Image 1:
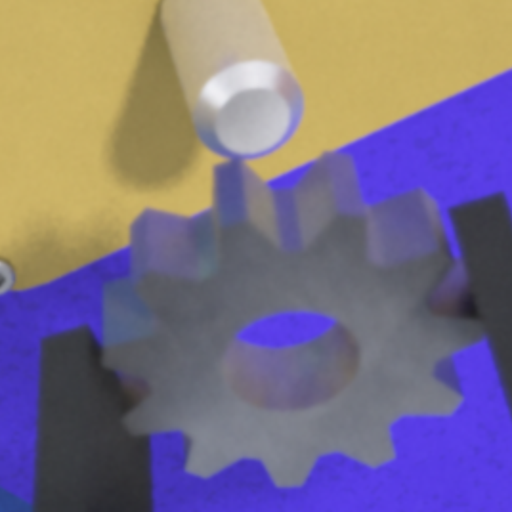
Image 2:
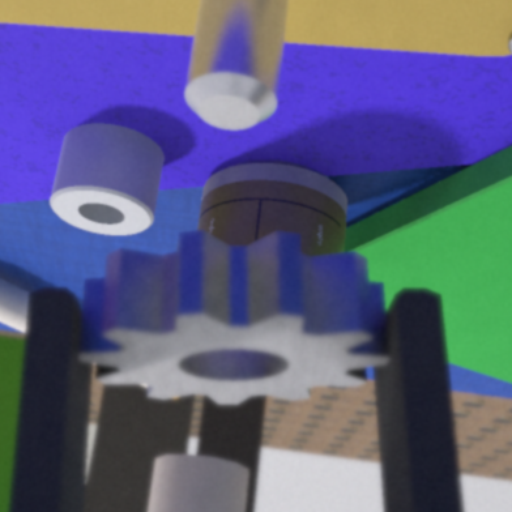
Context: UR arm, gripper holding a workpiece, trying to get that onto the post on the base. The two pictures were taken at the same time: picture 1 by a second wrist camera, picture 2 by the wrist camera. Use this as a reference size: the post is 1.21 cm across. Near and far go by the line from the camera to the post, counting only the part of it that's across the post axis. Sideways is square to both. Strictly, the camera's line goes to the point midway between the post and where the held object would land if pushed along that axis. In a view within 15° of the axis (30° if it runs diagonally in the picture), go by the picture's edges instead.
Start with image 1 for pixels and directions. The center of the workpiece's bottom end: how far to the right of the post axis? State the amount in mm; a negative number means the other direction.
-3.4
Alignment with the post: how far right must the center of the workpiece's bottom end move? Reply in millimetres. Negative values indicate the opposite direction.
+3.4
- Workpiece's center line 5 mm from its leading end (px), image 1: [287, 335]
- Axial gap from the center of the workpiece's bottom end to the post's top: 25.8 mm
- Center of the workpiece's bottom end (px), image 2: [233, 292]
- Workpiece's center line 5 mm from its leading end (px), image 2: [233, 334]
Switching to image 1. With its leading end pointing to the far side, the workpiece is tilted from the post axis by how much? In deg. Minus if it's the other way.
-1
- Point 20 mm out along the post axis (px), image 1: [293, 227]
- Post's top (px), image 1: [252, 121]
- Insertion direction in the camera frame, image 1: [-0.11, -0.65, 0.75]
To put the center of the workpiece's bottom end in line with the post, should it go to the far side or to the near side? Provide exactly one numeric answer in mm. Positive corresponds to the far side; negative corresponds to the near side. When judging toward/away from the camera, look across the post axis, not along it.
-3.1
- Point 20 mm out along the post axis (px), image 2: [209, 253]
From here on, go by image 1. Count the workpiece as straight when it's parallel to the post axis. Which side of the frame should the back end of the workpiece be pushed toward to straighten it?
Right
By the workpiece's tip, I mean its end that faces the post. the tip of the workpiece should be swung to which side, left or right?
left
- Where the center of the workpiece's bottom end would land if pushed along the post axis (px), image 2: [257, 102]
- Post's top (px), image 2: [228, 113]
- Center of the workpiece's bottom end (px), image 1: [281, 299]
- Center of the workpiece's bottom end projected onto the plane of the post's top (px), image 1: [231, 155]
